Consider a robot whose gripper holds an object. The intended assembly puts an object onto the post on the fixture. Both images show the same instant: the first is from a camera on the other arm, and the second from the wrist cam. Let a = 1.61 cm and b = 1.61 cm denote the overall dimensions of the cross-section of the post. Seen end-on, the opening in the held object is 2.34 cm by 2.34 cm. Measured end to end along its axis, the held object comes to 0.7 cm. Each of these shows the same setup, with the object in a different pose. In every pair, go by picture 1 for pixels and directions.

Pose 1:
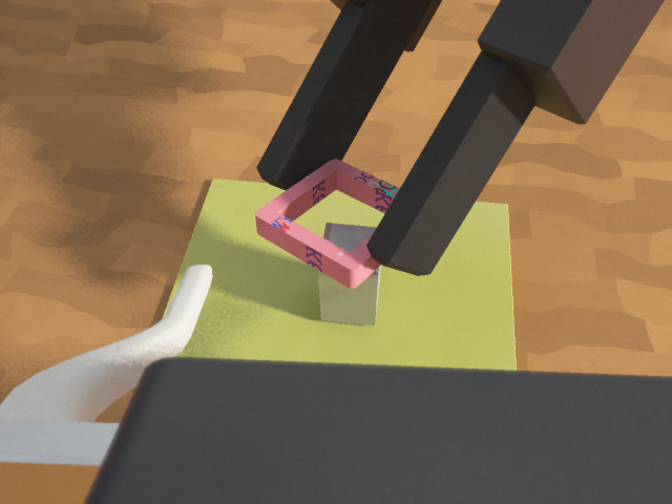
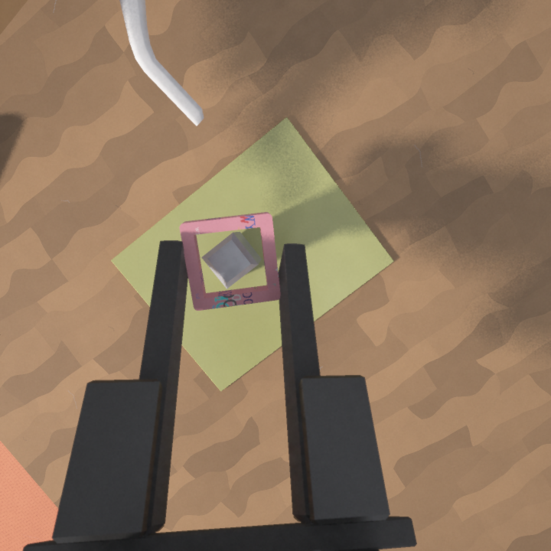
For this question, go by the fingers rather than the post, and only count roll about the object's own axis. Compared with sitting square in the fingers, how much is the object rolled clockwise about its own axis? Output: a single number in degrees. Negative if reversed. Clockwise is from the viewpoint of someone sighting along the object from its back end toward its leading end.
-9
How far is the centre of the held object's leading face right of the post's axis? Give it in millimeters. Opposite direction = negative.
-2
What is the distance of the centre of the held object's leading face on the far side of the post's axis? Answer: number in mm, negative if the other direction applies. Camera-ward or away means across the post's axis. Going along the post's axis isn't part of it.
1

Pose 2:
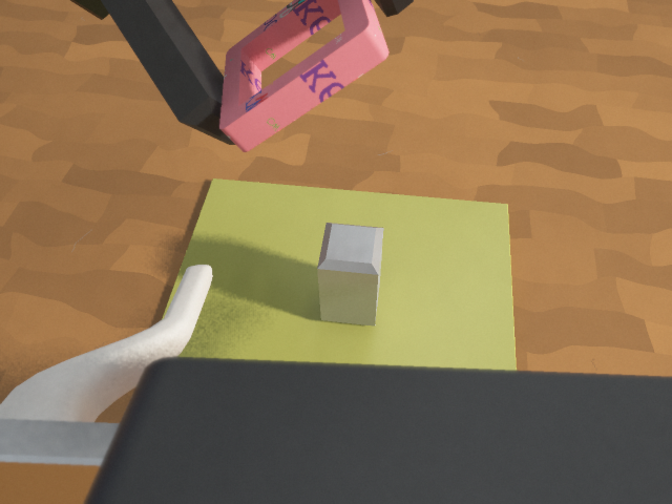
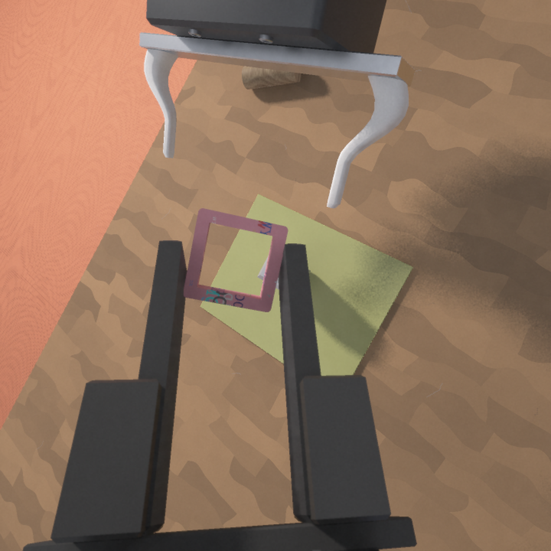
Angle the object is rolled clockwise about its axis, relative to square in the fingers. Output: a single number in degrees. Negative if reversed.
10
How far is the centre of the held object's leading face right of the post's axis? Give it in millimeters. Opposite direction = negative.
-9
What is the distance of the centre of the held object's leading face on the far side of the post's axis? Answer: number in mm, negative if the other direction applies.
1
